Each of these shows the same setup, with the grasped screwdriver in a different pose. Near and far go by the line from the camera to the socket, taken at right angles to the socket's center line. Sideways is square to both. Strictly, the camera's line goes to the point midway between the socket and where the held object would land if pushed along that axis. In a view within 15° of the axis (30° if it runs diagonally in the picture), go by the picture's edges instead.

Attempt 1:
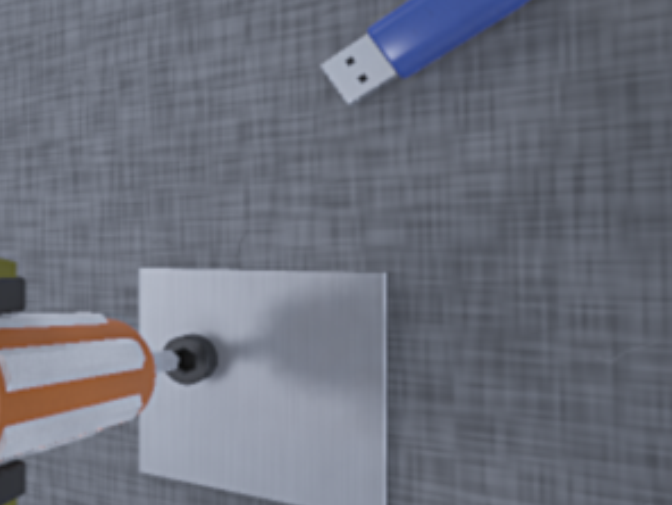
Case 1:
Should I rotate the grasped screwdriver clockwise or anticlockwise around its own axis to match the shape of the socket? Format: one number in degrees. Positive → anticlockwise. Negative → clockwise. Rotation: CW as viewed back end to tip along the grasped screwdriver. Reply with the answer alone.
10
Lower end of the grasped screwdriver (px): (168, 360)
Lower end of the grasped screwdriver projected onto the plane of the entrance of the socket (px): (183, 355)

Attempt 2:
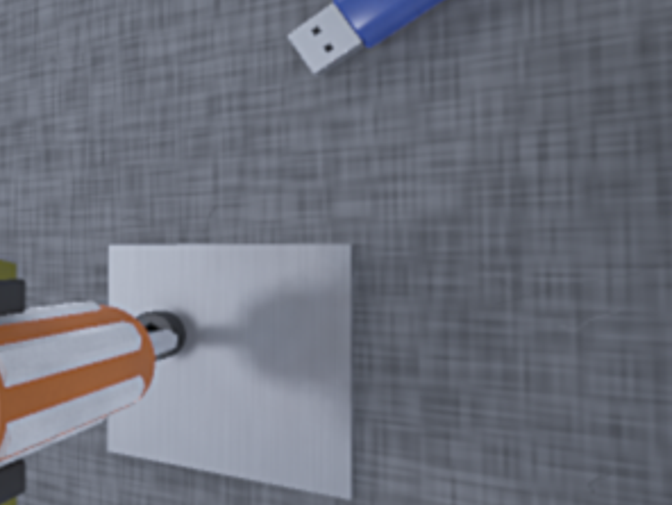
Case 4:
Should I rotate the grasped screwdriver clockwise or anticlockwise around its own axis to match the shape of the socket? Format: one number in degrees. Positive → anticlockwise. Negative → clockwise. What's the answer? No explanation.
3
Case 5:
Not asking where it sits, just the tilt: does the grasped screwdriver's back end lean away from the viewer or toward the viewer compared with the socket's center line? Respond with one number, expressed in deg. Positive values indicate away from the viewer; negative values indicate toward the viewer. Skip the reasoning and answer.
0
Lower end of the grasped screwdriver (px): (167, 339)
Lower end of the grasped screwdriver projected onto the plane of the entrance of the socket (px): (171, 339)

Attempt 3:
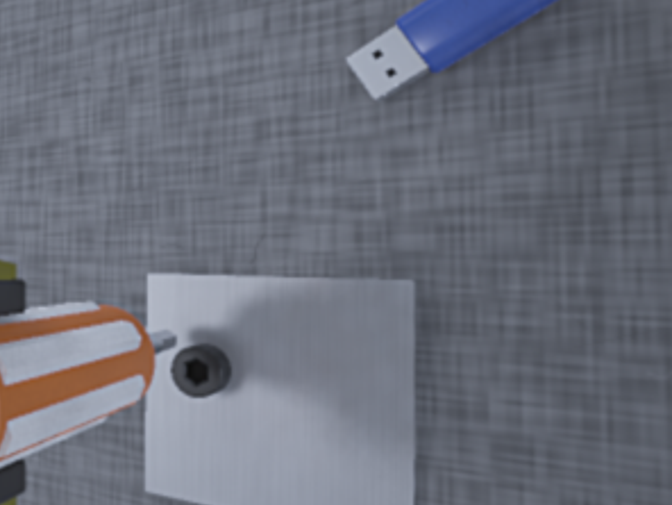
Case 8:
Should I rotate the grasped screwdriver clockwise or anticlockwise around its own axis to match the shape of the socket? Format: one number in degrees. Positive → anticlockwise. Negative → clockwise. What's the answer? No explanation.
2
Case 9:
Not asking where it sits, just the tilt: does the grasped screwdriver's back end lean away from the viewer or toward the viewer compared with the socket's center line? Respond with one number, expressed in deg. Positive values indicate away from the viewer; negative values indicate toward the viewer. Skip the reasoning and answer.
1
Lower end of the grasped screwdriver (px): (167, 339)
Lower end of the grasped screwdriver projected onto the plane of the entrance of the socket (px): (168, 339)

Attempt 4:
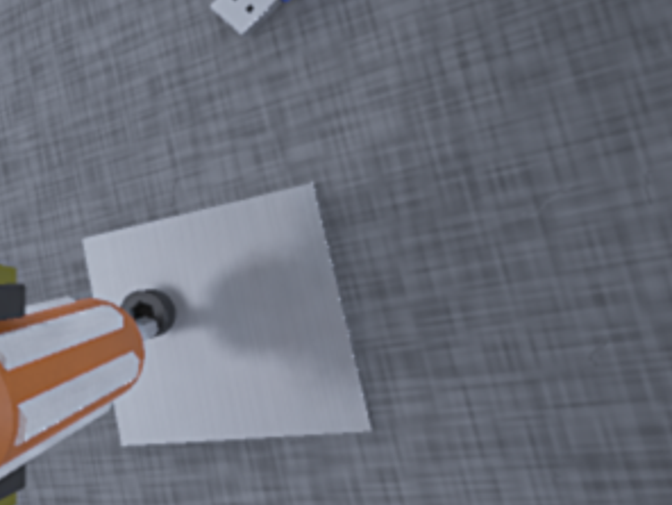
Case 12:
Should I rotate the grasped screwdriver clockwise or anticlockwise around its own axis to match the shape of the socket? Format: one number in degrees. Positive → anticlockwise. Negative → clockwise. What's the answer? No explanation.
-2
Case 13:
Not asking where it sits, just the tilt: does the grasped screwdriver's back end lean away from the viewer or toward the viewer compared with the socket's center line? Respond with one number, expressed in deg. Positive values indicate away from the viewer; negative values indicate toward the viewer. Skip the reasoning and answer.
0
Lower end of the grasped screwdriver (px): (148, 327)
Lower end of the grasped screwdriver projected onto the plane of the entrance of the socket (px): (149, 327)

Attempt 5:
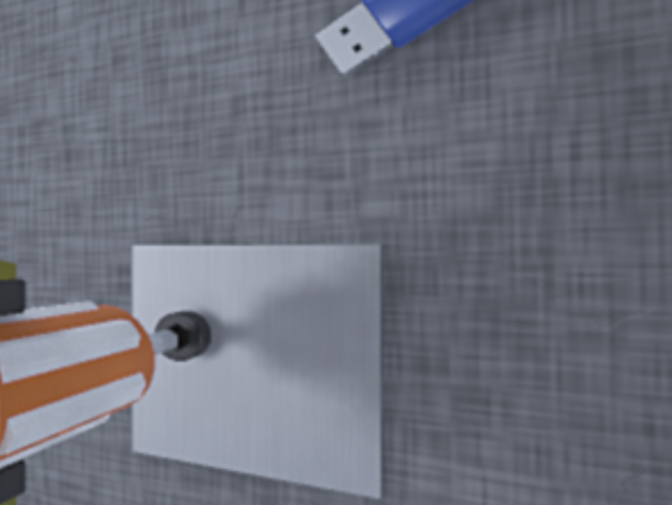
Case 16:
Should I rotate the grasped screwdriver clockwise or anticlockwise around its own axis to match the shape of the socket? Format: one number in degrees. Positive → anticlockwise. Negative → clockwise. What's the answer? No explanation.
0
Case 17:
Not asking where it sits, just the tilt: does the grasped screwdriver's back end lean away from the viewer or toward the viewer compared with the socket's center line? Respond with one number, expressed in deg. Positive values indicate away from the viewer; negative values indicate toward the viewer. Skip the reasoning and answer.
0
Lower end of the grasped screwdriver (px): (167, 339)
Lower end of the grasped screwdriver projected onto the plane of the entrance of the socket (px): (177, 337)

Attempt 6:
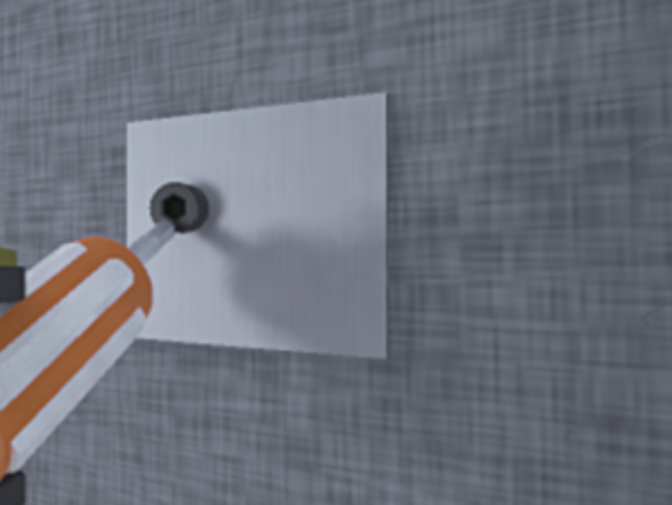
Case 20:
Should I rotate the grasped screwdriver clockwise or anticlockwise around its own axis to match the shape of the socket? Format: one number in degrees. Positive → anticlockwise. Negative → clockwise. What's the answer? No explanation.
0
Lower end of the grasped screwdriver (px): (164, 230)
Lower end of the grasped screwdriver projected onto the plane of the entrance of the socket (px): (170, 230)

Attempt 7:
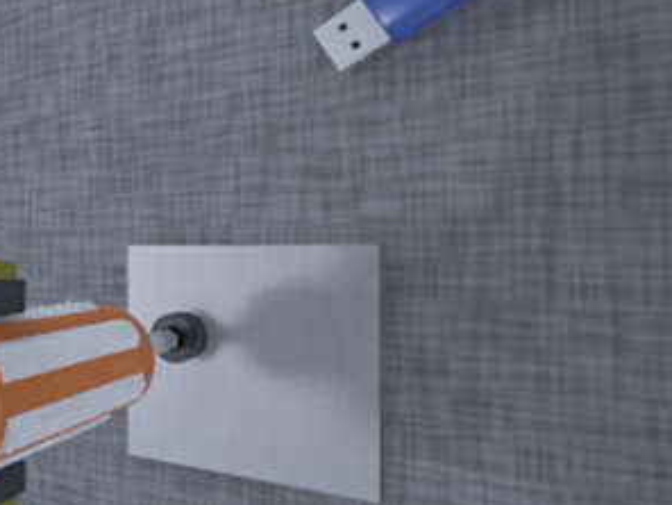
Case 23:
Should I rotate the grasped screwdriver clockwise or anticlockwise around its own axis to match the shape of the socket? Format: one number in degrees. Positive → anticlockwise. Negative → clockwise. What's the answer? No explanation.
0
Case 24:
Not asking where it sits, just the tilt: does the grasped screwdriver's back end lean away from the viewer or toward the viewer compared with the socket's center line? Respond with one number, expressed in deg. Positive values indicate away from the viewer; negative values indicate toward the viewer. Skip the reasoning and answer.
0
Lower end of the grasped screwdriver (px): (167, 339)
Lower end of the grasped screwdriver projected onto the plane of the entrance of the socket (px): (172, 338)

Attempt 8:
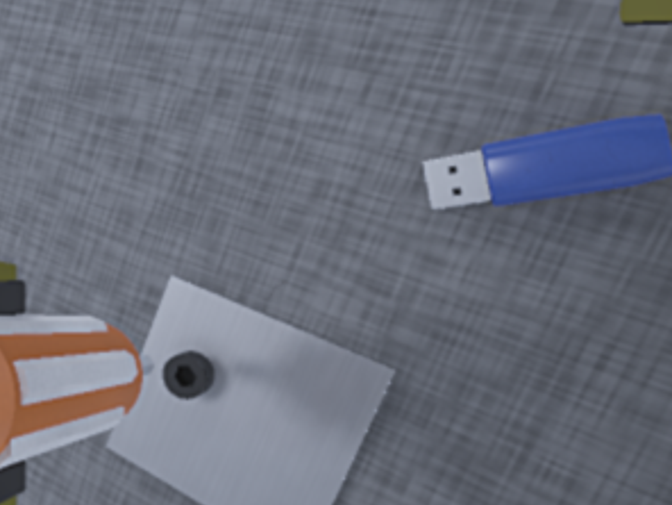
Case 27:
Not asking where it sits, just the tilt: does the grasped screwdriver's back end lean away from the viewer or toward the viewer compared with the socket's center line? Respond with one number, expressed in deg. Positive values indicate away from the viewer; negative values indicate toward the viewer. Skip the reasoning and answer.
-5
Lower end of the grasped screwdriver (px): (144, 364)
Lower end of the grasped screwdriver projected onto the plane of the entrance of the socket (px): (174, 352)
